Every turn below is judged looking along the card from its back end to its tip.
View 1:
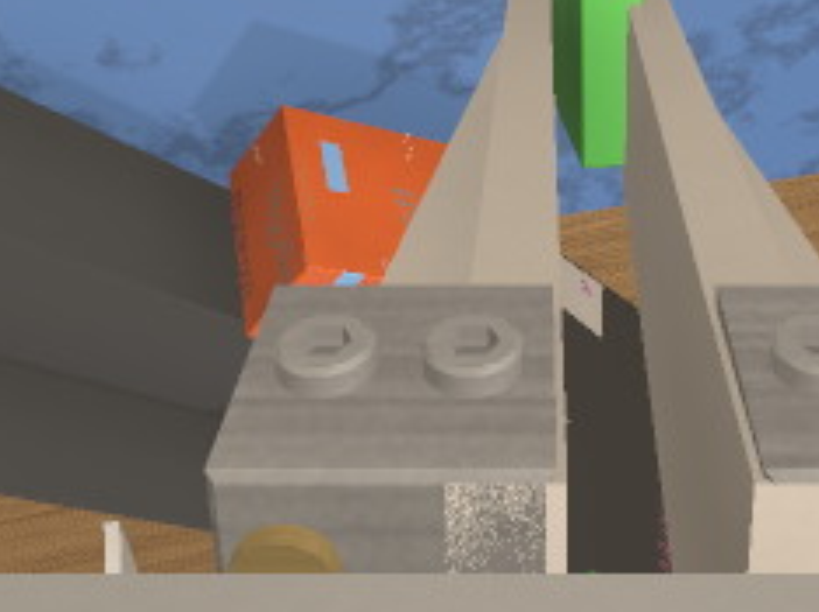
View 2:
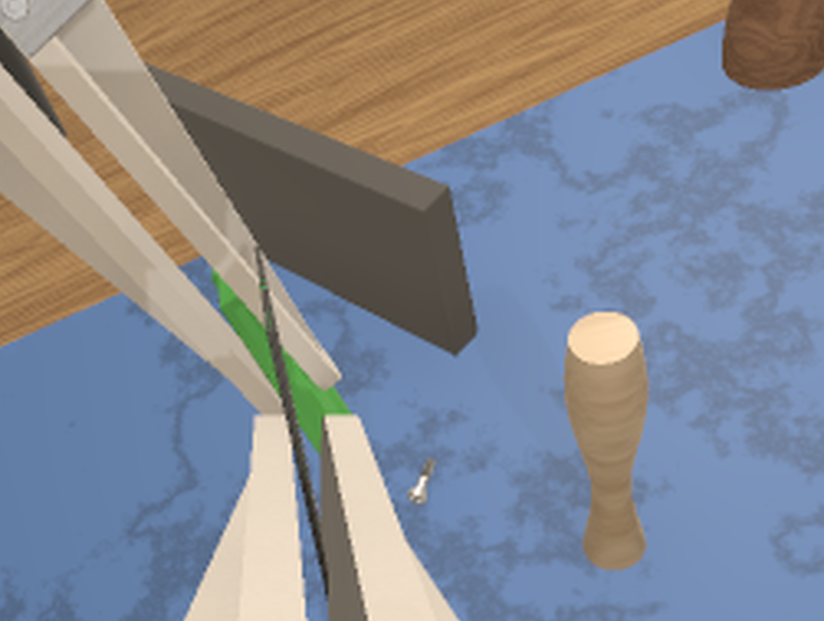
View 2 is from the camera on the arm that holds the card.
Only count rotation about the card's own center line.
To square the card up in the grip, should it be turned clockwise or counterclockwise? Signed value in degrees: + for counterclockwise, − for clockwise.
-13
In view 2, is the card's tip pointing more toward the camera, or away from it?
Away
